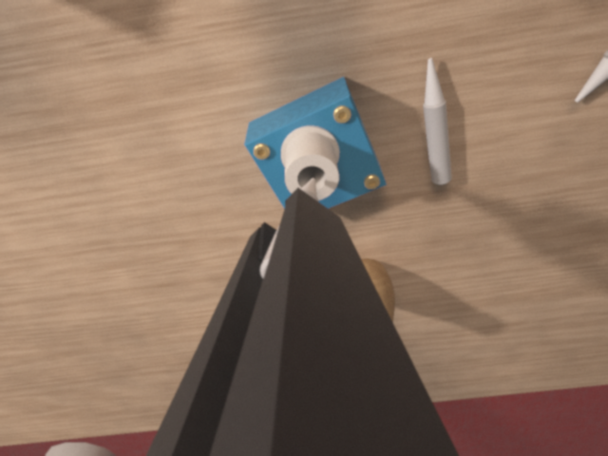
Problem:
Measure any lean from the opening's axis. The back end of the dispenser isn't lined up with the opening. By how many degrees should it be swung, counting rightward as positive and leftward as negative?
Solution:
+10.0°
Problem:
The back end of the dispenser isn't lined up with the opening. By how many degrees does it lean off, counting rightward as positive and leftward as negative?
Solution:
-10.0°
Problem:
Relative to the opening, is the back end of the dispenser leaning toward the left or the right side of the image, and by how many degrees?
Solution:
Toward the left side, 10.0 degrees
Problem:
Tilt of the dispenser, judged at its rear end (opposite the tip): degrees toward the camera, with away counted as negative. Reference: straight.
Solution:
8.5°
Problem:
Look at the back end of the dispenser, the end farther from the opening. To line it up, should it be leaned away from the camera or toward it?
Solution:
Away
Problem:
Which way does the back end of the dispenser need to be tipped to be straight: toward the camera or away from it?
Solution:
The back end needs to be tipped away from the camera.
